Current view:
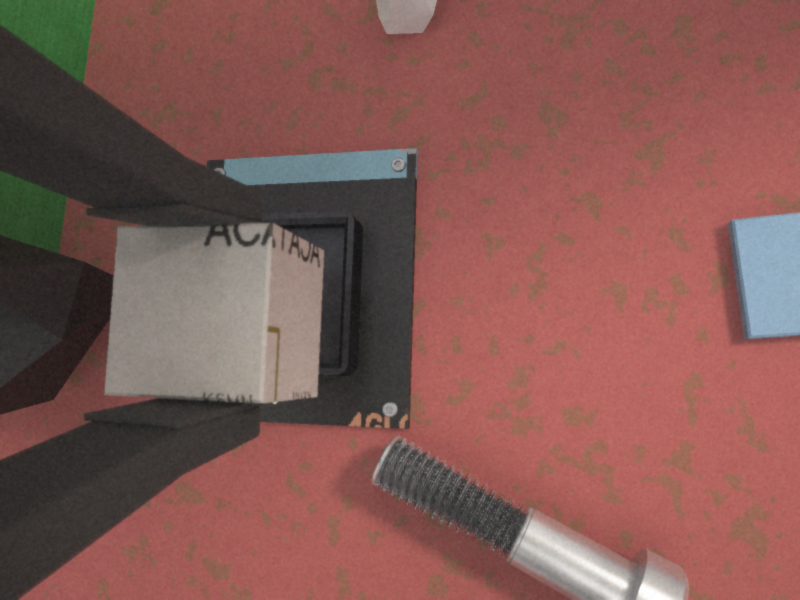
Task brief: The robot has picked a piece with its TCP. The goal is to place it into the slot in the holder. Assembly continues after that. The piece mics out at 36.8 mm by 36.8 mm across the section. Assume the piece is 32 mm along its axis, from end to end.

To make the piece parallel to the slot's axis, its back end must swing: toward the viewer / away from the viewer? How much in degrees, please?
away, 1°
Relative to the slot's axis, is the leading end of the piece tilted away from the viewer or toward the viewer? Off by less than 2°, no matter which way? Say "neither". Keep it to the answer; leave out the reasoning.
neither
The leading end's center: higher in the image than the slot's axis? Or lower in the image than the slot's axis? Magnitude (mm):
lower, 9.6 mm
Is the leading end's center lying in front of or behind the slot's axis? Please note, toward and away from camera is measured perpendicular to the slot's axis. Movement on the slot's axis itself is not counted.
in front
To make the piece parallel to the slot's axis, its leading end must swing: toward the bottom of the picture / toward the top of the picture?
down
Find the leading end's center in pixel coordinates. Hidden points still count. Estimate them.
[254, 321]
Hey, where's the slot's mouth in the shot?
[273, 291]
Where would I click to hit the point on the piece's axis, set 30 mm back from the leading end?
[190, 311]
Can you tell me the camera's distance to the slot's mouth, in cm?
19.7 cm
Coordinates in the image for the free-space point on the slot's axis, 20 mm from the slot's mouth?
[243, 280]
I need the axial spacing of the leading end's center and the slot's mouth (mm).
28.1 mm
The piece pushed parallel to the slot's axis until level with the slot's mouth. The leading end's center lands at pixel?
[296, 332]
